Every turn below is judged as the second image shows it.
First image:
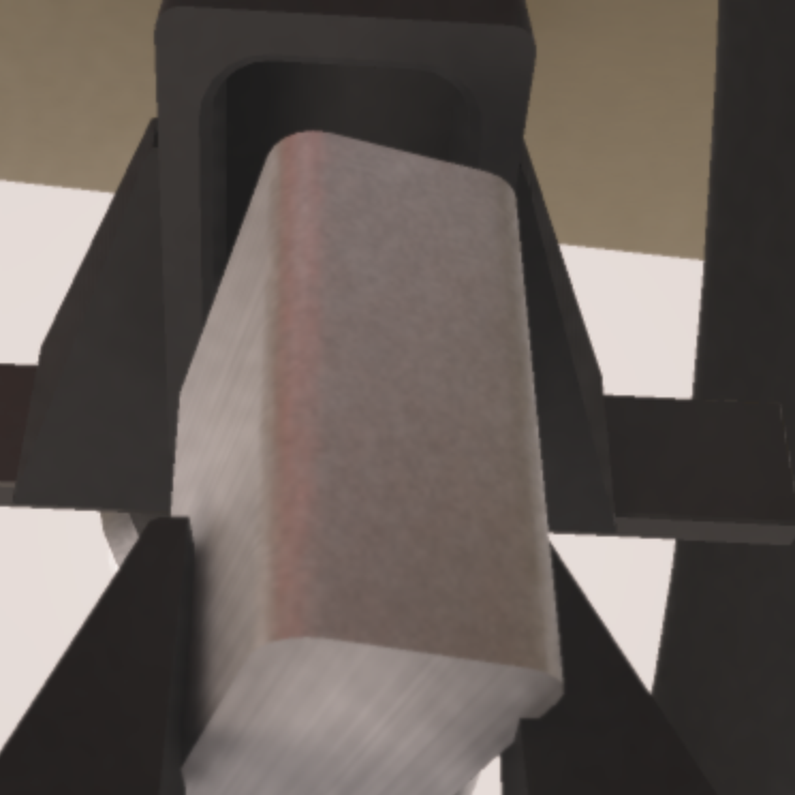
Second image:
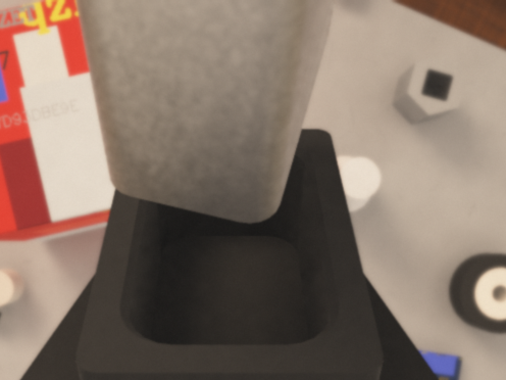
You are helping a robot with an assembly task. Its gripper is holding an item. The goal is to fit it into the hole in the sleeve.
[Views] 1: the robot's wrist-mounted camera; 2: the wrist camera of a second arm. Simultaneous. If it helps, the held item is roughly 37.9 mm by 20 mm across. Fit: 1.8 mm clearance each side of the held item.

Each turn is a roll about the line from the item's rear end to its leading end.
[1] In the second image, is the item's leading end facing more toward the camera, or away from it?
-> away

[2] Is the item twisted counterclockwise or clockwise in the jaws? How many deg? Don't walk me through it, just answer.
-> clockwise, 18°

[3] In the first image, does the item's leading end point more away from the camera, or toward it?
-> away
